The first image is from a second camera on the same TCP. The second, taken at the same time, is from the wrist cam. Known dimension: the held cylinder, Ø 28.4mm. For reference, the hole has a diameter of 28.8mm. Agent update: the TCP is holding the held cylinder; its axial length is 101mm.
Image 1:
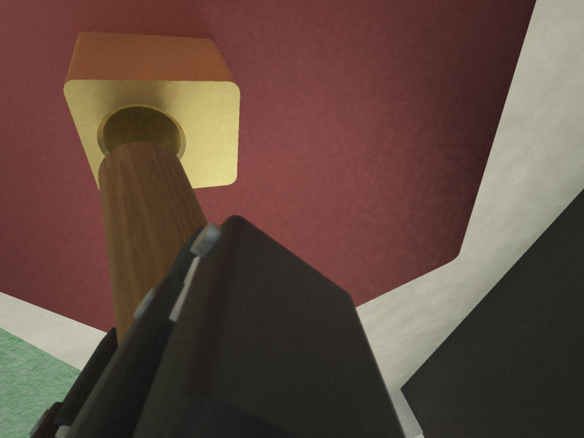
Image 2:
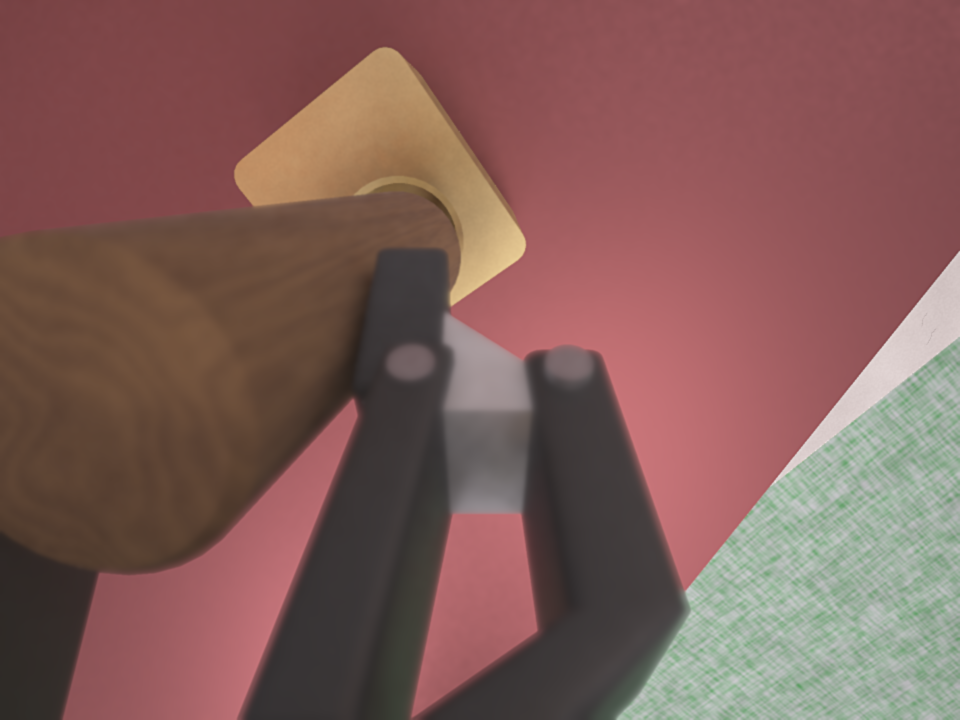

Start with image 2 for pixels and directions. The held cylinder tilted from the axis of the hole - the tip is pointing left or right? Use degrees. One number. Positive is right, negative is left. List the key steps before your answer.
Tip at (400, 255)
50 mm back along its center line: (320, 296)
If it were straight, that would be at (362, 315)
The difference has a component of 41.1 px left
At about 6.51 px/mm, that's 41.1 / 6.51 = 6.3 mm
Its back end leans asin(6.3 / 50) = 7° that way, so its tip points right
Answer: +7
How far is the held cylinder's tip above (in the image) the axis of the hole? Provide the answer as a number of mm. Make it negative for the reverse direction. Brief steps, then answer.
Tip at (400, 255), hole at (400, 241)
Gap along the axis ≈ 18.7 mm
Pushed straight in, it lands at (409, 241)
Its miss has a component of 0.3 px toward the bottom of the picture
Scale that way ≈ 3.9 px/mm
Offset = 0.3 / 3.9 = 0.1 mm
Answer: -0.1
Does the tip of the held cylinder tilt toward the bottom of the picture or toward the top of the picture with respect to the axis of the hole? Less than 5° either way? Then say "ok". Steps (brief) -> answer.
Tip at (400, 255)
50 mm back along its center line: (320, 296)
If it were straight, that would be at (362, 315)
The difference has a component of 18.0 px toward the top of the picture
At about 6.33 px/mm, that's 18.0 / 6.33 = 2.8 mm
Its back end leans asin(2.8 / 50) = 3° that way, so its tip points toward the bottom of the picture
Answer: ok
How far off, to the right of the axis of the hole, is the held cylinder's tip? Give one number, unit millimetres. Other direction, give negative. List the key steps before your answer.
Tip at (400, 255), hole at (400, 241)
Gap along the axis ≈ 18.7 mm
Pushed straight in, it lands at (409, 241)
Its miss has a component of 8.8 px right
Scale that way ≈ 3.88 px/mm
Offset = 8.8 / 3.88 = 2.3 mm
Answer: +2.3
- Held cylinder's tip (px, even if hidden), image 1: (142, 174)
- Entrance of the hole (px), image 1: (144, 142)
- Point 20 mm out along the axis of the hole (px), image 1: (146, 172)
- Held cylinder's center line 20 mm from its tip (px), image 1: (152, 207)
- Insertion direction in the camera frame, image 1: [-0.34, -0.70, 0.63]
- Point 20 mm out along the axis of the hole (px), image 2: (390, 255)
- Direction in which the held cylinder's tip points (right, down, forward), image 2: [0.13, -0.29, 0.95]
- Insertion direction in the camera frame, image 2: [0.00, -0.34, 0.94]
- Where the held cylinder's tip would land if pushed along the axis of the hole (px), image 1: (141, 146)
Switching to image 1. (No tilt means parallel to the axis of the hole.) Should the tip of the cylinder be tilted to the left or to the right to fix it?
The tip should be tilted to the right.
